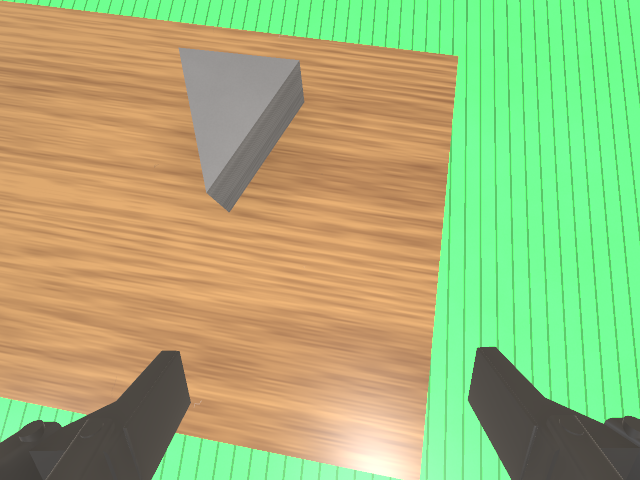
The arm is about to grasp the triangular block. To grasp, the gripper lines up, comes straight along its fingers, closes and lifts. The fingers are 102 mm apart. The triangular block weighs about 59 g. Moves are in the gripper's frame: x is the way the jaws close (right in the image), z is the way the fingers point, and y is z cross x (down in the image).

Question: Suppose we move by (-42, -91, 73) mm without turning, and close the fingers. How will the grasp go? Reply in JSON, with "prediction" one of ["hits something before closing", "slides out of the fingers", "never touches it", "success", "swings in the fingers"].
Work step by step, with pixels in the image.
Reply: Open fingertips: (137, 120) and (341, 114)
Their height above the table: 21 mm
Way in: clear.
The fingers overlap it by 17 mm from their tips.
Width at the pads: 44 mm
Once gripped, the pads press on it about 25° from head-on.
Weight: about 59 g
Center of mass: (238, 116)
The pads can hold that.
Answer: {"prediction": "success"}
